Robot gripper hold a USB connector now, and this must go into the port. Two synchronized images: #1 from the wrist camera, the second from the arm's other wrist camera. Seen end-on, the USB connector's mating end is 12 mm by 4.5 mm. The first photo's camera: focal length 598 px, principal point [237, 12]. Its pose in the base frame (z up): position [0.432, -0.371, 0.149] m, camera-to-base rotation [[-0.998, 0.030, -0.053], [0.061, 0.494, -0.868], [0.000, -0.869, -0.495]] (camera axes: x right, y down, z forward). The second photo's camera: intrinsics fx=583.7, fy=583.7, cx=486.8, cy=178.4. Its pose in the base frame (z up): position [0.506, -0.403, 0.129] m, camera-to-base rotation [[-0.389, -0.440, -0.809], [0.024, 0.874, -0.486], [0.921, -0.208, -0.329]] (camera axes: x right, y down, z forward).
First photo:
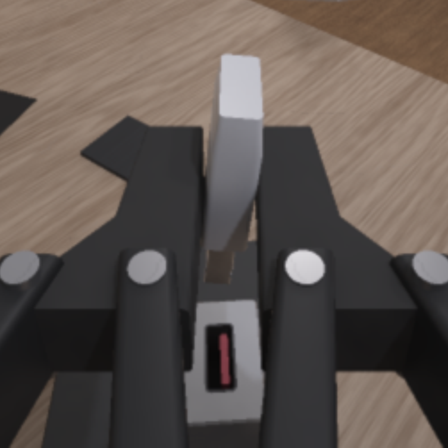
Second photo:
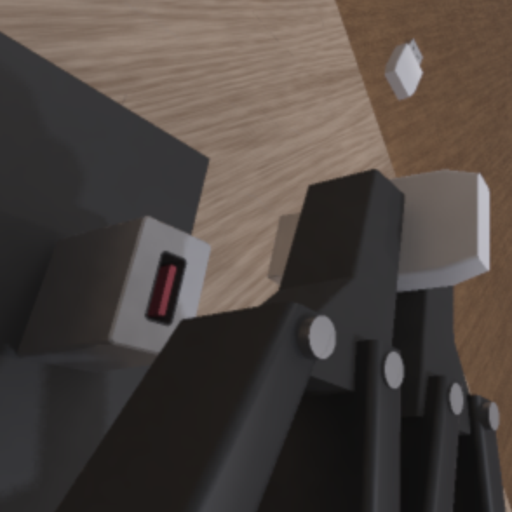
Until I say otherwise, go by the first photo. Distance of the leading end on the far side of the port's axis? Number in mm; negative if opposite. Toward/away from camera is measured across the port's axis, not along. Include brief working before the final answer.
The first photo: leading end at [218, 254], port at [220, 356]
The second photo: leading end at [280, 250], port at [166, 288]
Let g be the gap along the axis, d the offset away from the first photo's camera, and s the offset to the right in the first photo
s ≈ 0.1 mm
In the first photo it looks 15.8 mm out along the axis: 0.51 g + 0.86 d = 15.8
In the second photo it looks -2.6 mm across the axis (down is positive): -0.89 d + 0.45 s = -2.6
Solving: g = 26.0 mm, d = 3.0 mm
Answer: 3.0
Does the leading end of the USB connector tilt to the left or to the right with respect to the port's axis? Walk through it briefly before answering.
Leading end at [218, 254]
30 mm back along its center line: [235, 125]
If it were straight, that would be at [214, 124]
The difference has a component of 20.4 px to the right
At about 6.47 px/mm, that's 20.4 / 6.47 = 3.2 mm
Its rear end leans asin(3.2 / 30) = 6° that way, so its leading end points to the left
Answer: Left
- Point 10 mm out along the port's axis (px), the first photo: [219, 325]
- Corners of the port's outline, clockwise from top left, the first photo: [206, 326], [231, 324], [235, 389], [207, 390]
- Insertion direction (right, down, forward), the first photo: [0.00, 0.87, 0.49]
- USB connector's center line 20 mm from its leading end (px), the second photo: [383, 235]
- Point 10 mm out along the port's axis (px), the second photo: [206, 280]
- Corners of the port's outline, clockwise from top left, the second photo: [163, 252], [185, 260], [170, 324], [146, 317]
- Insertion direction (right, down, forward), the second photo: [-0.92, 0.21, 0.33]
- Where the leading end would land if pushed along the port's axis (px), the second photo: [170, 273]
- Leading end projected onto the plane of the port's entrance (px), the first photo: [220, 341]
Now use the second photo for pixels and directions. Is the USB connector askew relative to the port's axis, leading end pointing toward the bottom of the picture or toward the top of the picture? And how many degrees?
3° up
